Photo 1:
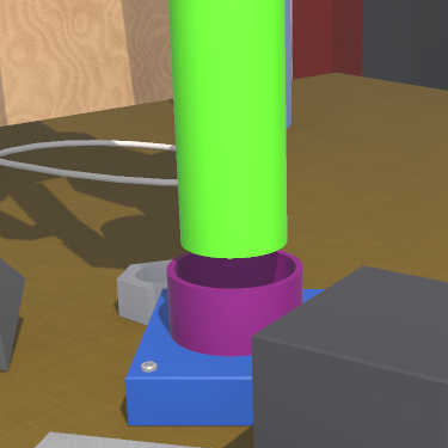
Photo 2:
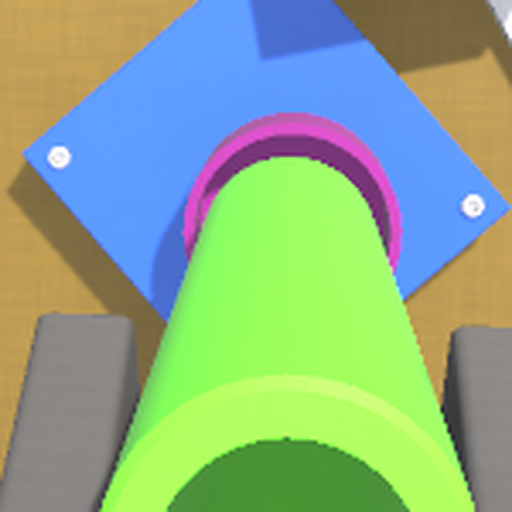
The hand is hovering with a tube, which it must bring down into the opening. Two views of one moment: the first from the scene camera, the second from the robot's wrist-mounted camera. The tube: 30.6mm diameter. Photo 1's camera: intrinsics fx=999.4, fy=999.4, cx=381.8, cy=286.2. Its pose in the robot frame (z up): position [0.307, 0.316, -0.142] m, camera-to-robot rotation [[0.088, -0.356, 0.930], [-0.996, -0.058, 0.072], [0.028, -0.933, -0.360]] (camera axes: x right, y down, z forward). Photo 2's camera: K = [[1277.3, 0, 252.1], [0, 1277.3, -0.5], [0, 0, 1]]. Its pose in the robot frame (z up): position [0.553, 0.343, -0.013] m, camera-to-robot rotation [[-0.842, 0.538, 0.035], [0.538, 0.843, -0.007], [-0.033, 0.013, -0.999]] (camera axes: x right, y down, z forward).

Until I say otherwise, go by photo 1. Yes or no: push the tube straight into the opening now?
Yes. It's lined up and straight, so guide it straight in.
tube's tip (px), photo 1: (234, 240)
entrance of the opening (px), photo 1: (235, 266)
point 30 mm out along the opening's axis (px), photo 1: (232, 166)
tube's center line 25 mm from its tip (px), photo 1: (231, 156)
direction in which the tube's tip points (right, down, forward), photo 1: [-0.02, 0.93, 0.36]
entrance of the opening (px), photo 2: (292, 232)
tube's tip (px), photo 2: (289, 244)
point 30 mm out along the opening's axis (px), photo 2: (291, 269)
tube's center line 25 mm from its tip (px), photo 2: (289, 277)
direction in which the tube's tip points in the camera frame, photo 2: [0.03, -0.01, 1.00]
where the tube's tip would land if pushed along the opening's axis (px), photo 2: (289, 235)
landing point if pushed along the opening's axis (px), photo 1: (235, 265)
